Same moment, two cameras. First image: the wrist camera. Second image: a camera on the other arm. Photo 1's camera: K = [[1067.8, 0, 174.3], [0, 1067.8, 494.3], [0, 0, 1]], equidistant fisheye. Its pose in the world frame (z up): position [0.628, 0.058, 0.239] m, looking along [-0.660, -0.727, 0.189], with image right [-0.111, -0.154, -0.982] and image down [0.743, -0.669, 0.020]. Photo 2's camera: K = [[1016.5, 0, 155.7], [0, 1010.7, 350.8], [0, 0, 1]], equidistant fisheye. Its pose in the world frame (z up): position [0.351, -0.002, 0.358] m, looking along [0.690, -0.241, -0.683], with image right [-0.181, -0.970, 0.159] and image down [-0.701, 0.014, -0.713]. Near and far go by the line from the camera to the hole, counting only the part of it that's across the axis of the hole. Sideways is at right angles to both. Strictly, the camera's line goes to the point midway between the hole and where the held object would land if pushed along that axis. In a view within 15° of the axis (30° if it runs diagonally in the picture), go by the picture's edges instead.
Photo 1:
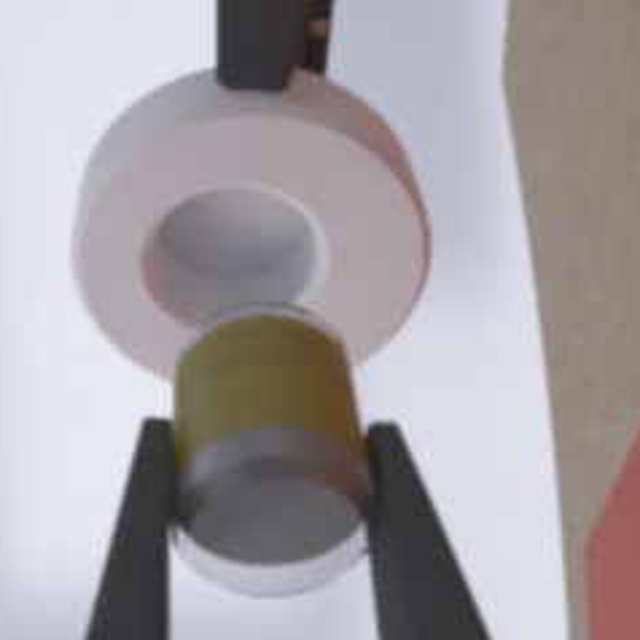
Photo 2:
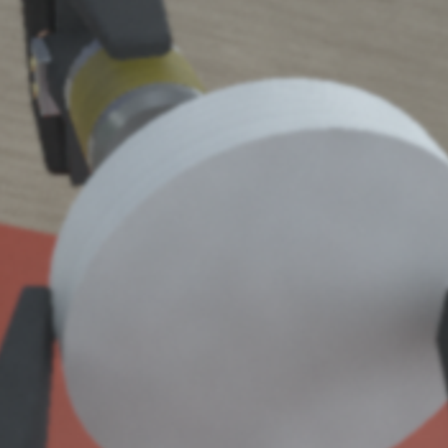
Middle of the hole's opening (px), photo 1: (235, 263)
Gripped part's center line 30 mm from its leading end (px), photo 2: (132, 95)
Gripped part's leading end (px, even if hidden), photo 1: (260, 365)
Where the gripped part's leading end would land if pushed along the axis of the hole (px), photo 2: (212, 270)
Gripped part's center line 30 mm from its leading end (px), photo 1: (273, 507)
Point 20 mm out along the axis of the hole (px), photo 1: (239, 330)
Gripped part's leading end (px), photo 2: (164, 160)
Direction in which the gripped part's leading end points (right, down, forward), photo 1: [0.00, -0.72, 0.69]
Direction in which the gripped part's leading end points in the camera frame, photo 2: [0.22, 0.61, -0.76]
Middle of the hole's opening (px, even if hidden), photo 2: (253, 252)
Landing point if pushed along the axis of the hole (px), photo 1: (249, 233)
